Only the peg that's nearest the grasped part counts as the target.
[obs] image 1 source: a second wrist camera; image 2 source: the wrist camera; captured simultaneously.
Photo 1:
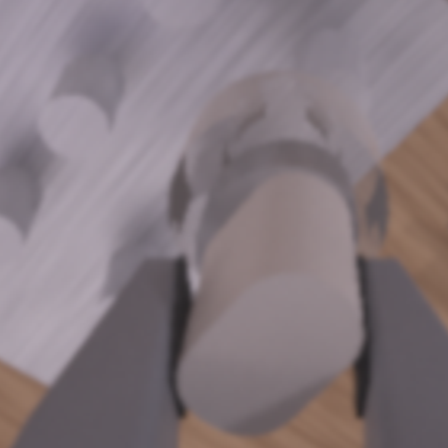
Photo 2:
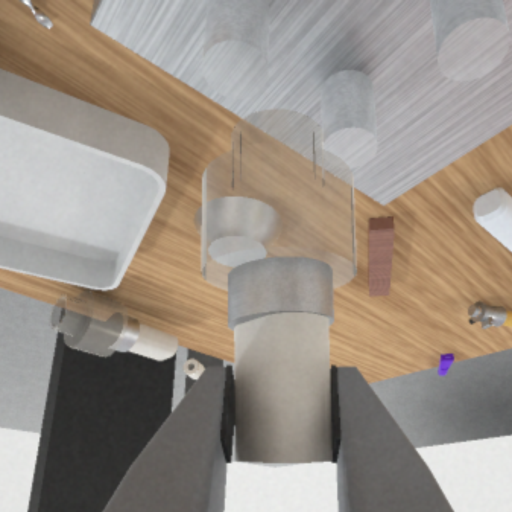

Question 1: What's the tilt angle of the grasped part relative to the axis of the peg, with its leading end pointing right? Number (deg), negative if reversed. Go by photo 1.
0

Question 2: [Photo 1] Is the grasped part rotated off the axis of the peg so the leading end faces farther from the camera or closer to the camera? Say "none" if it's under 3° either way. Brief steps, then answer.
If it were straight, the grasped part would be seen about 31° from end-on
It's seen about 19° from end-on
Its back end leans 31 - 19 = 12° closer to the camera, so its leading end points farther from the camera
=> farther

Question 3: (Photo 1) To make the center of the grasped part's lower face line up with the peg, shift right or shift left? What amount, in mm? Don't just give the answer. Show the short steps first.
Leading end at (283, 142), peg at (332, 103)
Gap along the axis ≈ 20.1 mm
Pushed straight on, it lands at (283, 97)
Its miss has a component of 49.0 px left
Scale that way ≈ 4.48 px/mm
Offset = 49.0 / 4.48 = 10.9 mm
=> right, 10.9 mm
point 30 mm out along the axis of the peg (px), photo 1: (339, 175)
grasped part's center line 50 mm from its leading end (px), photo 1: (275, 252)
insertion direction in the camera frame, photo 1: [0.00, -0.62, 0.79]
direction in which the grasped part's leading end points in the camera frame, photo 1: [0.02, -0.45, 0.89]
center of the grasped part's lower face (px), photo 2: (277, 137)
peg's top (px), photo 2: (235, 71)
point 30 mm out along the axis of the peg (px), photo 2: (230, 165)
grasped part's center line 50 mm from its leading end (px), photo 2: (280, 335)
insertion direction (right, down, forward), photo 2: [0.00, -0.94, 0.33]
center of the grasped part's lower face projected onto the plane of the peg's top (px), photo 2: (278, 76)
